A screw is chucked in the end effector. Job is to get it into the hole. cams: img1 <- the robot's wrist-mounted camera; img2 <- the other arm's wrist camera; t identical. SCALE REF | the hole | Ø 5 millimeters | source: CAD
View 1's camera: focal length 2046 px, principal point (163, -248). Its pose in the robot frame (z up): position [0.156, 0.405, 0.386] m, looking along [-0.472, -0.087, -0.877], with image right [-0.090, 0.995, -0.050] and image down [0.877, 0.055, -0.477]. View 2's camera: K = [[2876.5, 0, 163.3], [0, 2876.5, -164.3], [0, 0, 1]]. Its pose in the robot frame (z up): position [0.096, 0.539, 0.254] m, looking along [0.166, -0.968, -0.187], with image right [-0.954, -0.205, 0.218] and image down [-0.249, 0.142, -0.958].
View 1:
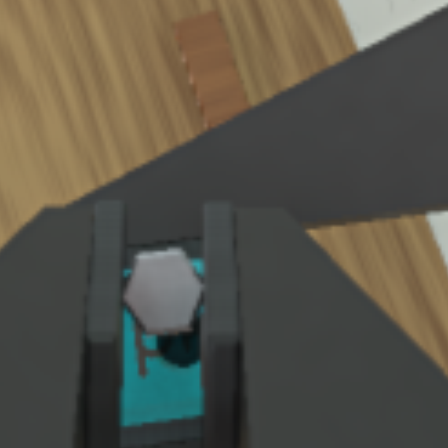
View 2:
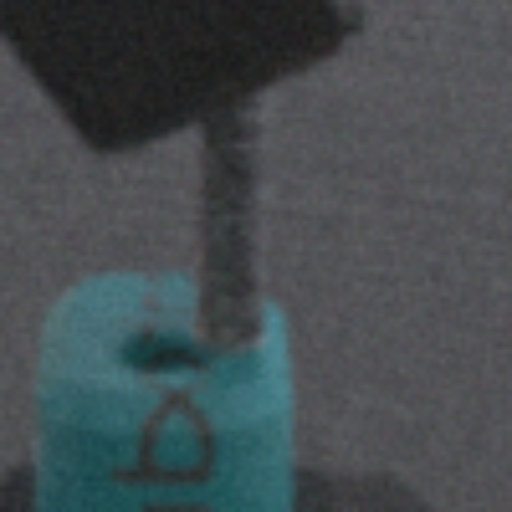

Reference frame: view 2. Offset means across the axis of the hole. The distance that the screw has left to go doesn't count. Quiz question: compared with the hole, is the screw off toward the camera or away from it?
Away from it
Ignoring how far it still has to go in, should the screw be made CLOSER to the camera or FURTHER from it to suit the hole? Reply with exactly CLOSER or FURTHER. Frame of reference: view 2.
CLOSER
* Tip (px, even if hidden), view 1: (163, 300)
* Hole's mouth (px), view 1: (183, 338)
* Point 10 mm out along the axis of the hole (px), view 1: (184, 338)
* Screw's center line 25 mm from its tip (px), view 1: (163, 292)
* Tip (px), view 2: (230, 338)
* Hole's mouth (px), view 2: (163, 351)
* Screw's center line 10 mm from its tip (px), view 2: (231, 162)
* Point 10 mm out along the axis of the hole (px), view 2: (163, 173)
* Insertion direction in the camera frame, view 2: [0.00, 0.98, 0.21]
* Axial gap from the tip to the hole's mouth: 0.2 mm
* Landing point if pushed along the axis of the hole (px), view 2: (230, 341)
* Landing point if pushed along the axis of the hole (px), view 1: (163, 300)
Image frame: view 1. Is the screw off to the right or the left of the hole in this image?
The left
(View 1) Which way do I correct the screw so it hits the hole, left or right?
right
